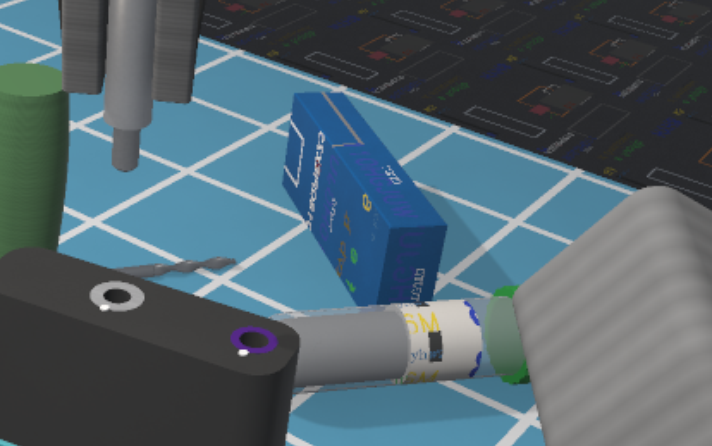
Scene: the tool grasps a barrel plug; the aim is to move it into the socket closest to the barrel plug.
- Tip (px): (124, 167)
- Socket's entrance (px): (117, 296)
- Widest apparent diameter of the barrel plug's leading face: 19 px
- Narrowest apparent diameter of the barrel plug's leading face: 9 px
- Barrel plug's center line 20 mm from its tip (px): (130, 77)
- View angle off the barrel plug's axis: 61°
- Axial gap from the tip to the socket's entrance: 3.19 cm
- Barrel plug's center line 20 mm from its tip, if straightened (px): (130, 75)
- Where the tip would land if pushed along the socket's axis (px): (116, 299)

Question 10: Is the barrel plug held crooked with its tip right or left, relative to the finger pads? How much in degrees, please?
0°

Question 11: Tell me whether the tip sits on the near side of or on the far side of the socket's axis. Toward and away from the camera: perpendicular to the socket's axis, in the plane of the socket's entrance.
Near side

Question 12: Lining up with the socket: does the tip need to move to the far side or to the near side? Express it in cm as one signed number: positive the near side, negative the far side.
-0.14

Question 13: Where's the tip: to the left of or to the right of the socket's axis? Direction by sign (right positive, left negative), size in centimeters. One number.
-0.01
